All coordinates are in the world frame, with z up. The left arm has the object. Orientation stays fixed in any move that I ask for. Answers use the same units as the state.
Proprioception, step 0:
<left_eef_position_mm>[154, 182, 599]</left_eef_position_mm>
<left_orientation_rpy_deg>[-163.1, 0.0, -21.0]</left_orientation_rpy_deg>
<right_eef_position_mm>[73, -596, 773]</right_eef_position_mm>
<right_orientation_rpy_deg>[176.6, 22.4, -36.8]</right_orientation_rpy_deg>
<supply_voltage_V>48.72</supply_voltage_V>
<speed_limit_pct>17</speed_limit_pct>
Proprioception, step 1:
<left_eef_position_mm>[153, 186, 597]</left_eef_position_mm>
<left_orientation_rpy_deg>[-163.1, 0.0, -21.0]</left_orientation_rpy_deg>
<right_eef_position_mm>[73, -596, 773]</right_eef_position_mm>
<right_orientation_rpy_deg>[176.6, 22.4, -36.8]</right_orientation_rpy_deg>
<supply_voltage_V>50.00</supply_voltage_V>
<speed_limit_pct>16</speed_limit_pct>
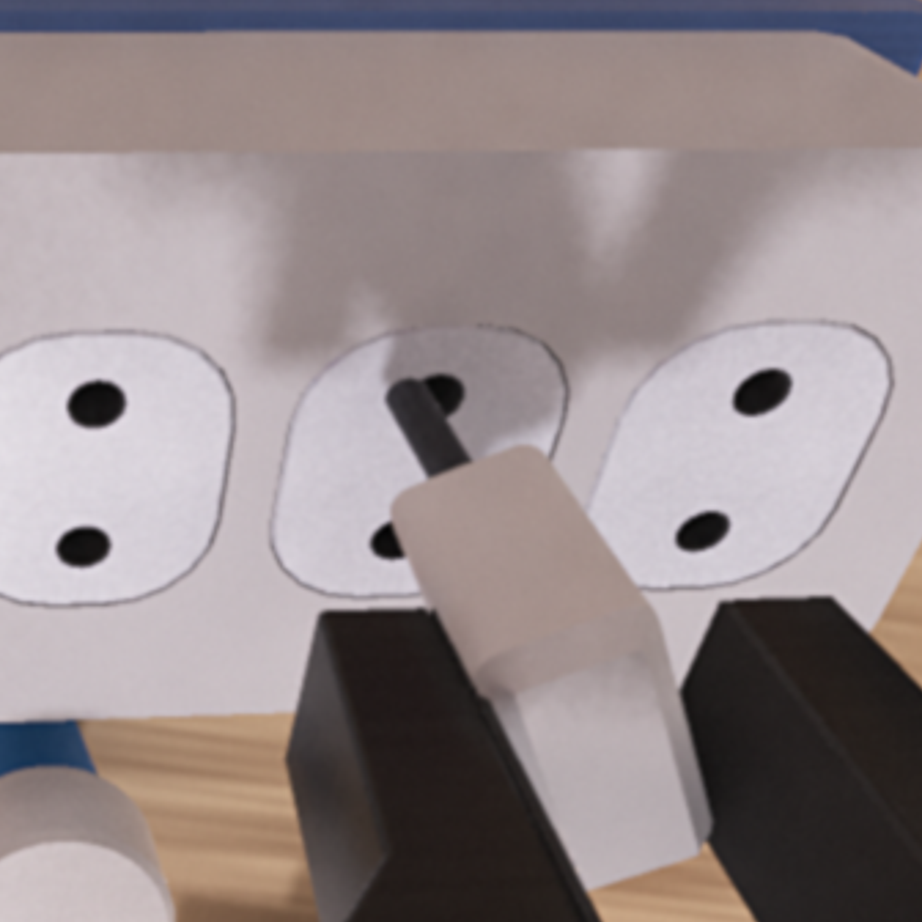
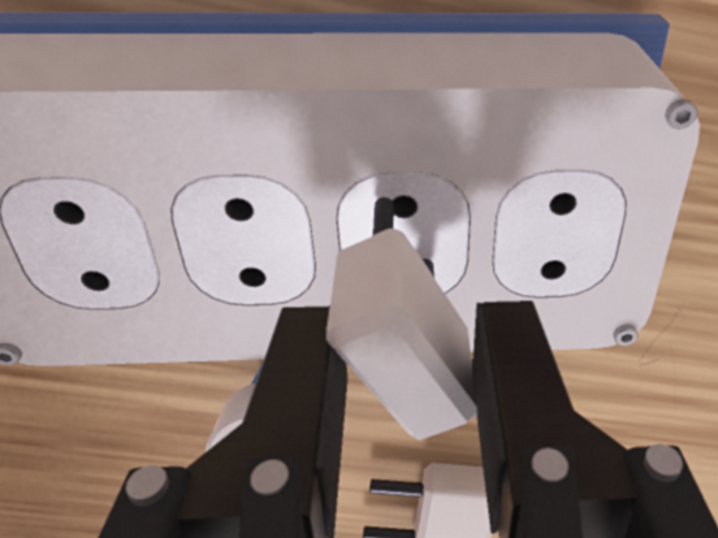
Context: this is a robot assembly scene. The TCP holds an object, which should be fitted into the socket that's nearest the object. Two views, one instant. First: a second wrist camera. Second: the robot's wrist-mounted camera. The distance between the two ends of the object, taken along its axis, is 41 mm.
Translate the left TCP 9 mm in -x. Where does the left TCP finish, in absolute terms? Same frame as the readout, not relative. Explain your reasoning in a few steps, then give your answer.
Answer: Now at [153, 186, 597]
Move by [-9, 0, 0]
x: 153 - 9 = 144
y: 186 + 0 = 186
z: 597 + 0 = 597
Answer: [144, 186, 597]
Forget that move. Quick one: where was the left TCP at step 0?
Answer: [154, 182, 599]
